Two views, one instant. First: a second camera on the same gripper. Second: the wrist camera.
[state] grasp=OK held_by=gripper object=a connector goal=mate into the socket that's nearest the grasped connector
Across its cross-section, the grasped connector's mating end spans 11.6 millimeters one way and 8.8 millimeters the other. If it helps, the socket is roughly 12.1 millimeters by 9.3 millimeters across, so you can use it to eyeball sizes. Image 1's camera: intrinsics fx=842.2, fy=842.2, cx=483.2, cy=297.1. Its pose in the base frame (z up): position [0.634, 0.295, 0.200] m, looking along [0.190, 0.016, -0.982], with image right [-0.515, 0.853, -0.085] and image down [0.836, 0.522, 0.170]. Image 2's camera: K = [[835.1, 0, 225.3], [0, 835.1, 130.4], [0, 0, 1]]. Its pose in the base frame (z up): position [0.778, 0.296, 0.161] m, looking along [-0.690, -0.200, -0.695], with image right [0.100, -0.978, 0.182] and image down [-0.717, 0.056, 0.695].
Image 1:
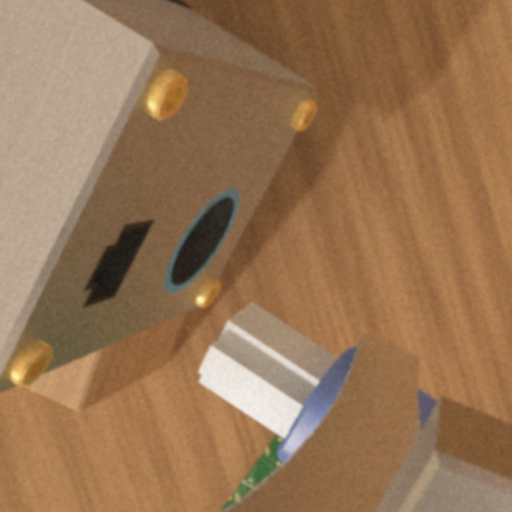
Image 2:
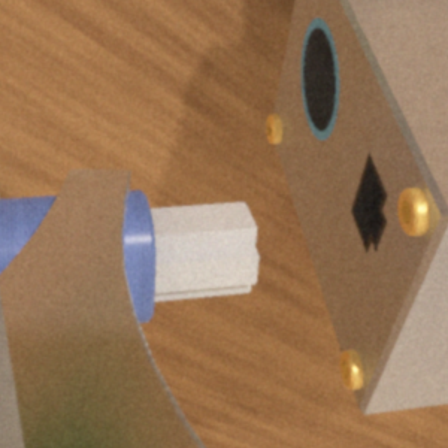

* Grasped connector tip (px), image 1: (224, 341)
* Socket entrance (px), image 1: (119, 262)
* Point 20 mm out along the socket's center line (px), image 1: (236, 333)
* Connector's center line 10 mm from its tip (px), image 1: (284, 380)
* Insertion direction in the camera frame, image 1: [-0.85, -0.52, -0.02]
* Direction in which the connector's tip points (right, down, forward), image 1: [-0.83, -0.55, 0.00]
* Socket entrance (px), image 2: (368, 203)
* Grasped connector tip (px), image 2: (248, 247)
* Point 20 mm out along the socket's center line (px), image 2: (244, 213)
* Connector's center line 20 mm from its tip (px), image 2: (112, 258)
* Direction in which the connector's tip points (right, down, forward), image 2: [0.97, -0.05, 0.24]
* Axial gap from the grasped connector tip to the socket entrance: 21 mm
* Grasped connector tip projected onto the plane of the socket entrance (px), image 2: (379, 235)
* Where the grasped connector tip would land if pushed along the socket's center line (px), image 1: (99, 264)
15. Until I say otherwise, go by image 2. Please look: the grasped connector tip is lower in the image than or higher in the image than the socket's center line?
Lower
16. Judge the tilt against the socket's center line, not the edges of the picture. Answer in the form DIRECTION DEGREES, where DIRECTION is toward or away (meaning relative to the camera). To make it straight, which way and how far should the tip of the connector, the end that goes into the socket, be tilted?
toward 2
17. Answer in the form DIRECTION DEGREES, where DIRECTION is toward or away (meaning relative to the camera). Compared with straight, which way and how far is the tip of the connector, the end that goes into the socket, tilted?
away 2
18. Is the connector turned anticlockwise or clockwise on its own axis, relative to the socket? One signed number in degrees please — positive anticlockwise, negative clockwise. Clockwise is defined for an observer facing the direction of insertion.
16
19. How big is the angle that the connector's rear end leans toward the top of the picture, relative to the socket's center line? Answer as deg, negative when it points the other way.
0
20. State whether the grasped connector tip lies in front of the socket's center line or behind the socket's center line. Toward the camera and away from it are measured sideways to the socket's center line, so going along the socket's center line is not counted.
In front
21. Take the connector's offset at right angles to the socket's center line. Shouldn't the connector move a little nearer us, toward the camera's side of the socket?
No
